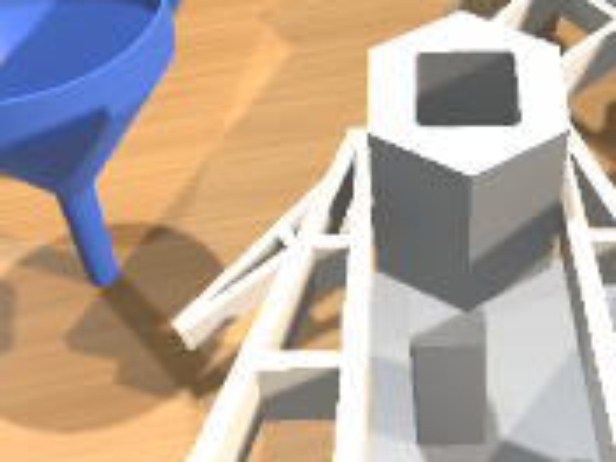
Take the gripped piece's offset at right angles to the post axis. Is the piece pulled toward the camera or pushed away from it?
pulled
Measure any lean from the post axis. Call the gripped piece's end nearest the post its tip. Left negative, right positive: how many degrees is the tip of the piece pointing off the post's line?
-2°
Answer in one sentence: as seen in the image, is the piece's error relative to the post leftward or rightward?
Its error is rightward.
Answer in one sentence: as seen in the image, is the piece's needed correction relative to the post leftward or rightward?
Its needed correction is leftward.
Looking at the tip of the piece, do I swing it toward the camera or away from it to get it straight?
Toward
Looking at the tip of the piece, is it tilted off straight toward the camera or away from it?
Away
